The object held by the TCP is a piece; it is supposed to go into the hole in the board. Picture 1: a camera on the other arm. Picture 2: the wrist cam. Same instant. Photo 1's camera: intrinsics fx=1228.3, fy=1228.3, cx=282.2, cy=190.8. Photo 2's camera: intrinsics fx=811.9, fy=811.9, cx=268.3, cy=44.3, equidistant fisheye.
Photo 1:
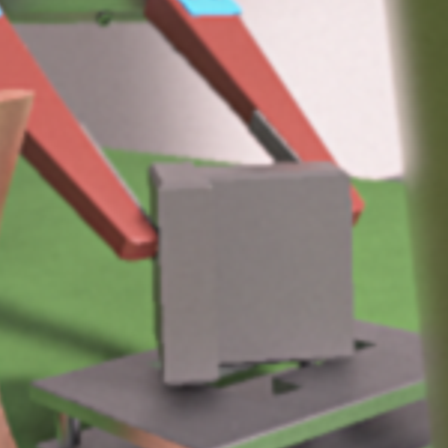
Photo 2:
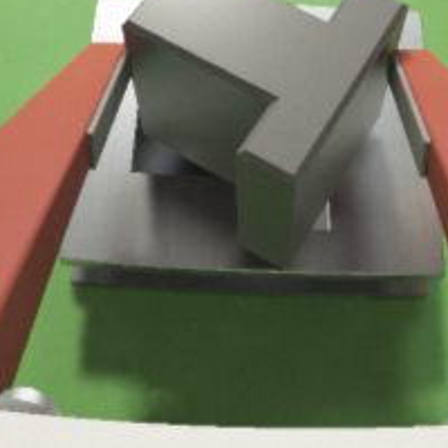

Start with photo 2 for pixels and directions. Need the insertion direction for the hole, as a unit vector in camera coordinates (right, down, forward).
[-0.07, 0.56, 0.83]
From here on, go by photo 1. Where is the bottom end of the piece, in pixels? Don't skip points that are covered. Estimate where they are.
(253, 354)
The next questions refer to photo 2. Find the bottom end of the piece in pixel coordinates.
(249, 146)
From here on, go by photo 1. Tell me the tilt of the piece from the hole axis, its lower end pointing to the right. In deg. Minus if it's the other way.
-3
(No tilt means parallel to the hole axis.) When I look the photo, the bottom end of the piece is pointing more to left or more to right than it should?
left
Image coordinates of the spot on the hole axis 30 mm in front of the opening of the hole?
(266, 224)
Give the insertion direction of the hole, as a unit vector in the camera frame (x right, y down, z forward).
[0.08, 0.99, 0.14]
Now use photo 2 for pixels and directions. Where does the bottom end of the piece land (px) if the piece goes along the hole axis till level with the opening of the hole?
(249, 149)
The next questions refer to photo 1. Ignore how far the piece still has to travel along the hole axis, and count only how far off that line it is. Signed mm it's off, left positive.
5.1 mm
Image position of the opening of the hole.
(276, 358)
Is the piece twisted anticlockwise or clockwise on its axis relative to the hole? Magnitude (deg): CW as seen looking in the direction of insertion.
30° clockwise
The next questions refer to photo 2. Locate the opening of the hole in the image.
(231, 135)
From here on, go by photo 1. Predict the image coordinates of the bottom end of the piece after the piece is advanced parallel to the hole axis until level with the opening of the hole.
(253, 360)
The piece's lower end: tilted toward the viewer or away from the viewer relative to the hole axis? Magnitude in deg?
1° toward
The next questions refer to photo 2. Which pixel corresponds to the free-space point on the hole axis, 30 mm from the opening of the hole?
(236, 60)
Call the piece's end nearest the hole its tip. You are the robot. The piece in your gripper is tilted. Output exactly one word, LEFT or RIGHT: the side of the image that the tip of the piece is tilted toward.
RIGHT
